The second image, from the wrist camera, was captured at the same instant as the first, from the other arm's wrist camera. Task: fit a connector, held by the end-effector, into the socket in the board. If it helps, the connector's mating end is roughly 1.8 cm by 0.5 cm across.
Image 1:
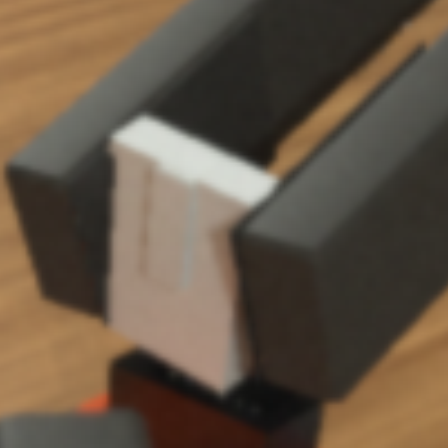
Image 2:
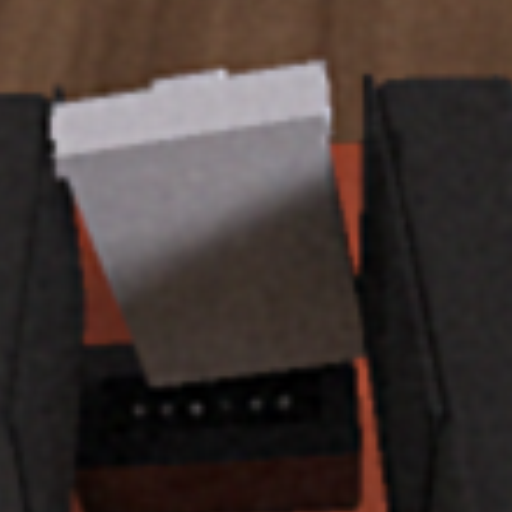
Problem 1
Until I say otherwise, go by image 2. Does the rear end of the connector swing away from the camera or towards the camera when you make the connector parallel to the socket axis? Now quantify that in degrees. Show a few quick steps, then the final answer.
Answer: If it were straight, the connector would be seen about 30° from end-on
It's seen about 40° from end-on
Its rear end leans 40 - 30 = 10° away from the camera, so its tip points towards the camera
So: towards, 10 deg
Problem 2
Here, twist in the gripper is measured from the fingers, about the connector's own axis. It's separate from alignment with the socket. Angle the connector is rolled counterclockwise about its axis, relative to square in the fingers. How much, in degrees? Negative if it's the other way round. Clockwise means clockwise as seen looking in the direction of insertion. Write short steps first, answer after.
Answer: Across its tip, its midline runs from (152,365) to (366,336)
Square in the fingers, that would run from (152,366) to (366,334)
So it's rolled about 1° clockwise
So: -1
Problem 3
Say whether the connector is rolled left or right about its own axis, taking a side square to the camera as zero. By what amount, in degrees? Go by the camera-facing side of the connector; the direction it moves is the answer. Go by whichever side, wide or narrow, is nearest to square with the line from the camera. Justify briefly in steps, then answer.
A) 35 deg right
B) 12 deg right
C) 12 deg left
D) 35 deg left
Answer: Across its tip, its midline runs from (152,365) to (366,336)
Square to the camera, that would run from (154,382) to (362,319)
So it's rolled about 12° left
So: C
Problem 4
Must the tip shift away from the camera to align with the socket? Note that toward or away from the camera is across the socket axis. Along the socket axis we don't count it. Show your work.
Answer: Image 2: tip at (258,351), socket at (210,398)
Image 1: tip at (177,350), socket at (215,379)
Let g be the gap along the axis, d the offset away from image 2's camera, and s the offset to the right in image 2
s ≈ 4.5 mm
In image 2 it looks 3.2 mm out along the axis: 0.47 g + 0.88 d - 0.03 s = 3.2
In image 1 it looks 3.2 mm out along the axis: 0.87 g - 0.43 d + 0.24 s = 3.2
Solving: g = 3.4 mm, d = 2.0 mm
So: no
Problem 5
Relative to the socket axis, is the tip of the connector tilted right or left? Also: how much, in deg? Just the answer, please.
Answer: right, 6 deg
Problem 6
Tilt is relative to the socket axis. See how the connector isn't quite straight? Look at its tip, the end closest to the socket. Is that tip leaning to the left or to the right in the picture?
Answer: Right
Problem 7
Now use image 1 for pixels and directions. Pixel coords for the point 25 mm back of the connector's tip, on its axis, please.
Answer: (193,175)
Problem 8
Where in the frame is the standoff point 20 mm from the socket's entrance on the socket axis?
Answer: (231,227)
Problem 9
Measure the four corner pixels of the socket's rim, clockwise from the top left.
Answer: (142,361), (170,346), (291,398), (263,415)
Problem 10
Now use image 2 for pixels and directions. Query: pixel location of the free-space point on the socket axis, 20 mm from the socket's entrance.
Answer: (187,269)
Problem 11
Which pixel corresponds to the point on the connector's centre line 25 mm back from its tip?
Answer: (192,131)
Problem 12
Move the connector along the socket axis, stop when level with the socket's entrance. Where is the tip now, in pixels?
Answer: (260,370)
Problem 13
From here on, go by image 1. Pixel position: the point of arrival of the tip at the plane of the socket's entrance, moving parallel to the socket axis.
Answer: (174,374)
